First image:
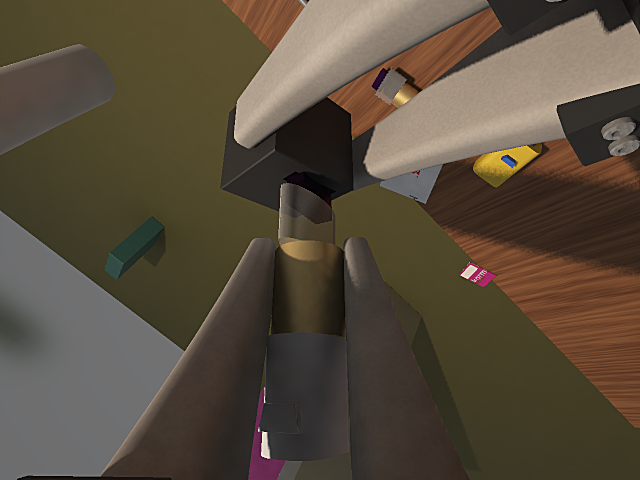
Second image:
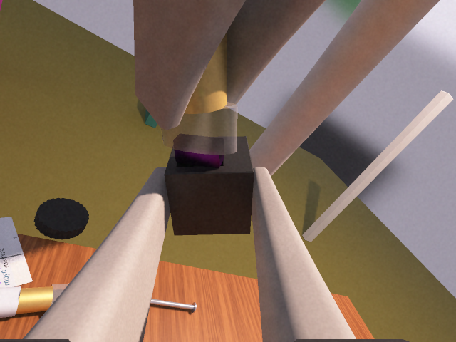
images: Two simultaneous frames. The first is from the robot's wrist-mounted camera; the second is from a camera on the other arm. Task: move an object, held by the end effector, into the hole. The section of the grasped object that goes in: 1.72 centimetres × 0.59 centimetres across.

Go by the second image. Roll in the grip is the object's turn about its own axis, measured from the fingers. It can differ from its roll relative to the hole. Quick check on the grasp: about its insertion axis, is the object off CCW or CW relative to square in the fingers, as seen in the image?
CCW

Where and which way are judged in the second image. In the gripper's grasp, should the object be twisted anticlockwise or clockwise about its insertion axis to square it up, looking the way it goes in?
Clockwise

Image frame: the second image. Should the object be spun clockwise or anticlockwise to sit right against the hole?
anticlockwise

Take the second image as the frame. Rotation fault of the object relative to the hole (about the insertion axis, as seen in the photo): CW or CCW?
CW
